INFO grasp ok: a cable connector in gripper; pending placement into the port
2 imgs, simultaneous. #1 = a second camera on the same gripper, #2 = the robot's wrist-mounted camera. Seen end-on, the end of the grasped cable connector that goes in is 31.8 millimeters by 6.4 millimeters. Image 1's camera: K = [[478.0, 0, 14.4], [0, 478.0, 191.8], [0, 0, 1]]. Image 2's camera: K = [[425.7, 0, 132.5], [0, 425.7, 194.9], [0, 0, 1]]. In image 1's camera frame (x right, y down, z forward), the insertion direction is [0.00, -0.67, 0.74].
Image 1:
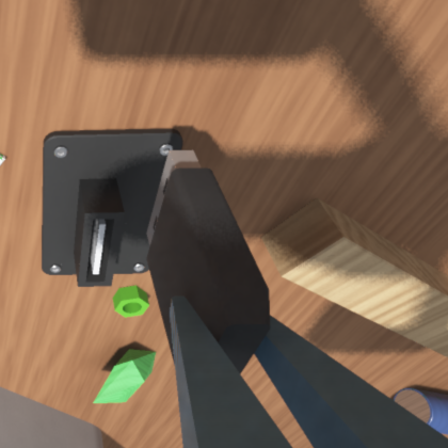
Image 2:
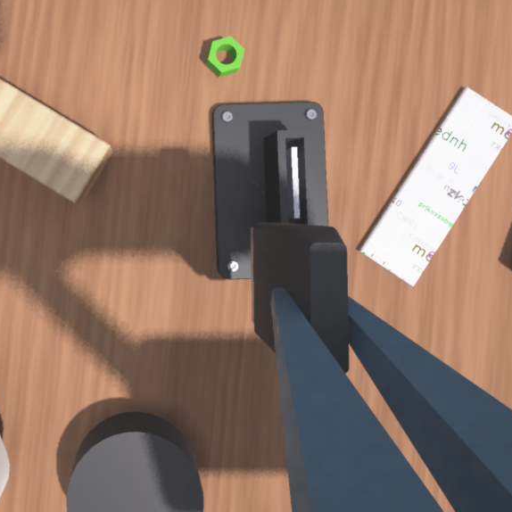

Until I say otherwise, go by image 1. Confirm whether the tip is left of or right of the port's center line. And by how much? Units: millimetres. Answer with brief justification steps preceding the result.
Tip at (167, 194), port at (99, 252)
Gap along the axis ≈ 5.6 mm
Pushed straight in, it lands at (163, 181)
Its miss has a component of 78.9 px right
Scale that way ≈ 3.26 px/mm
Offset = 78.9 / 3.26 = 24.2 mm
Answer: right, 24.2 mm

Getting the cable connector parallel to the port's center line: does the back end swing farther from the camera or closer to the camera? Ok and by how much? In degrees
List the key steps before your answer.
If it were straight, the cable connector would be seen about 45° from end-on
It's seen about 45° from end-on
Its back end leans 45 - 45 = 0°
Answer: 0°

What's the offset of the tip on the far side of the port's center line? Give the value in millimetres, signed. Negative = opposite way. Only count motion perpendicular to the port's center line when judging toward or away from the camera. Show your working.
Image 1: tip at (167, 194), port at (99, 252)
Image 2: tip at (260, 274), port at (296, 182)
Let g be the gap along the axis, d the offset away from image 1's camera, and s the offset to the right in image 1
s ≈ 24.2 mm
In image 1 it looks -13.3 mm out along the axis: 0.77 g + 0.64 d - 0.06 s = -13.3
In image 2 it looks 28.6 mm across the axis (down is positive): -0.99 d + 0.15 s = 28.6
Solving: g = 5.6 mm, d = -25.2 mm
Answer: -25.2

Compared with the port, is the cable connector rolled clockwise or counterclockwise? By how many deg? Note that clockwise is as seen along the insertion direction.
clockwise, 2°
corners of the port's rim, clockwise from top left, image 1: (93, 219), (114, 218), (104, 281), (85, 282)
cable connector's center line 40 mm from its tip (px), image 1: (210, 316)
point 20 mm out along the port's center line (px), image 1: (107, 302)
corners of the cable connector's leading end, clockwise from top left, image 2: (250, 227), (269, 227), (270, 321), (251, 321)
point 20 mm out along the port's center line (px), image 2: (321, 178)
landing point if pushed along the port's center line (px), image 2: (255, 271)

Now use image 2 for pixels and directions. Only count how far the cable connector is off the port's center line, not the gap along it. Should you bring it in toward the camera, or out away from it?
Out away from it
